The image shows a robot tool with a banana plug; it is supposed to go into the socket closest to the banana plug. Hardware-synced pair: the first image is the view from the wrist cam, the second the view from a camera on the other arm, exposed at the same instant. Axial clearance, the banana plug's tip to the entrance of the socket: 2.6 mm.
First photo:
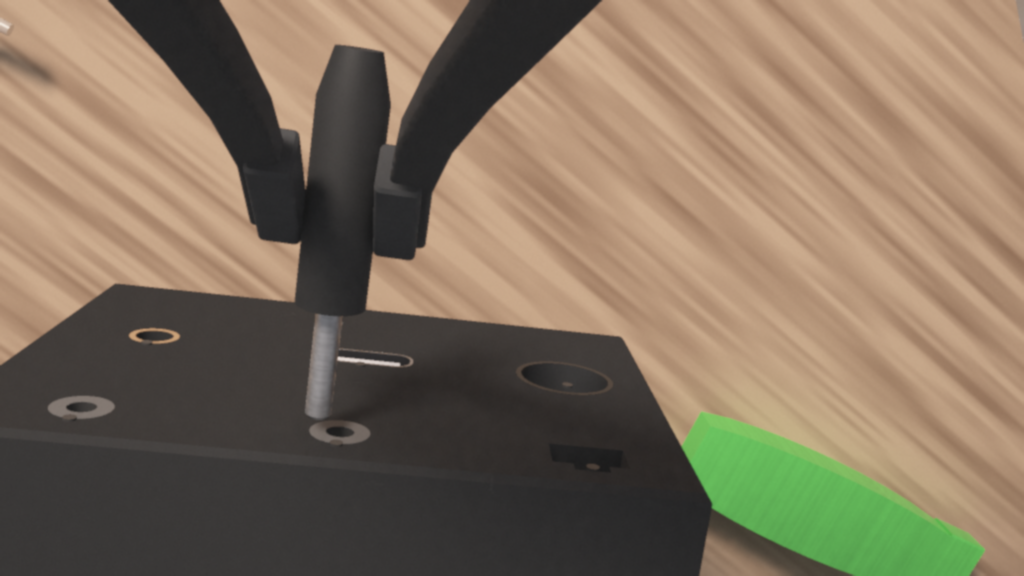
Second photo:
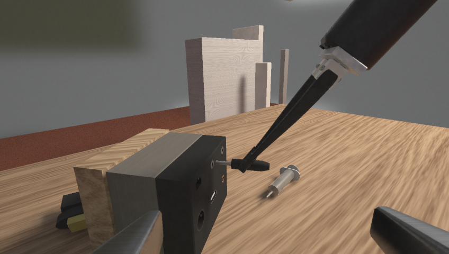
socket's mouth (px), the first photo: (340, 432)
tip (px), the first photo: (317, 416)
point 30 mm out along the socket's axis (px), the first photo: (356, 243)
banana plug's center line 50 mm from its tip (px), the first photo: (355, 88)
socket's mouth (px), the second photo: (212, 164)
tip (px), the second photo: (215, 162)
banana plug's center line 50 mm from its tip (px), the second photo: (263, 166)
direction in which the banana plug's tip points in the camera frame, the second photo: [-0.96, -0.03, 0.29]
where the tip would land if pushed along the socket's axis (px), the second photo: (213, 162)
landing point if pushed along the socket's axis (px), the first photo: (316, 432)
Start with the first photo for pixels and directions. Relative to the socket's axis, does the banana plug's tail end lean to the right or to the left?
right
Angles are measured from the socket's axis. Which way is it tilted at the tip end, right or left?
left
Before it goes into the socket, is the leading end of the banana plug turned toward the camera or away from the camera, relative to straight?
away
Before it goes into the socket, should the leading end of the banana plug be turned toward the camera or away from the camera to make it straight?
toward
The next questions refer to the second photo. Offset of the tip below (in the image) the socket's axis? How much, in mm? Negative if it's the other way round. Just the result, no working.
-2.4
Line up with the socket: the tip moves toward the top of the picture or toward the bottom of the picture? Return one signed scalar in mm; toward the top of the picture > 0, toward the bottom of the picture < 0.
-2.4
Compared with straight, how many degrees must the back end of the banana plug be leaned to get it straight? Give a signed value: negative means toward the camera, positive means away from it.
+3°
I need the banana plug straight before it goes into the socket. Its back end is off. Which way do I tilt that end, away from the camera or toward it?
Away from the camera.
